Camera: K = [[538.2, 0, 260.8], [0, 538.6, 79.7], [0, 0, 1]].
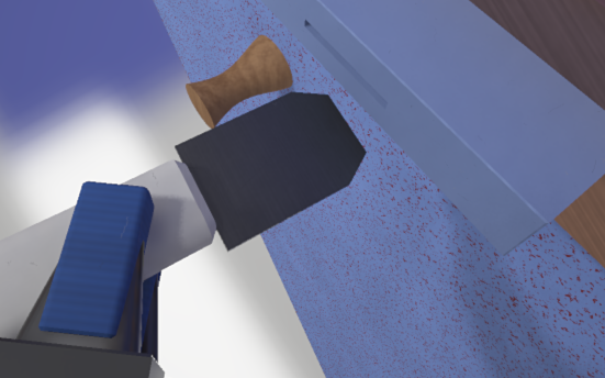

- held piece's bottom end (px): (346, 123)
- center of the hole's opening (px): (343, 62)
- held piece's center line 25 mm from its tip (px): (256, 168)
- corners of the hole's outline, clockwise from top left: (305, 18), (387, 102), (385, 109), (304, 26)
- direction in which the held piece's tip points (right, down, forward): [0.87, -0.39, 0.31]
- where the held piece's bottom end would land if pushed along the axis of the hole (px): (352, 119)

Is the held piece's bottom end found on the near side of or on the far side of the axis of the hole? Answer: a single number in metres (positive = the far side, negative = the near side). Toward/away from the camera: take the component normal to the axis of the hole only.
+0.014

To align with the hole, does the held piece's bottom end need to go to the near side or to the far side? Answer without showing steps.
near side

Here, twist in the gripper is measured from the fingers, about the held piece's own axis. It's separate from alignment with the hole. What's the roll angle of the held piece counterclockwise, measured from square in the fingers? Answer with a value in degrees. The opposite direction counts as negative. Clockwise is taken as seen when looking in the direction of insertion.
-7

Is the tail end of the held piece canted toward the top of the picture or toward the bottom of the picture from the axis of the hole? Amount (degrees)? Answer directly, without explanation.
7 degrees up

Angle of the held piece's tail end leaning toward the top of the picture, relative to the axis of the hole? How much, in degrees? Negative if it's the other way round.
+7

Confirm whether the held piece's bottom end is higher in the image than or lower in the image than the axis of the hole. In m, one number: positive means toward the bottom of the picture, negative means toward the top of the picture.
+0.012

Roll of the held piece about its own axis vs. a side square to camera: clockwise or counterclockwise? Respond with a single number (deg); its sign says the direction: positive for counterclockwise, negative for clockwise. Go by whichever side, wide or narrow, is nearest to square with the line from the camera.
+15

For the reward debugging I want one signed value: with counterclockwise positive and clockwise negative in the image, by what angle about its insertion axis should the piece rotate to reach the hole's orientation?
7°
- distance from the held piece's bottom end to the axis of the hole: 0.018 m
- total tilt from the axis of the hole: 7 degrees
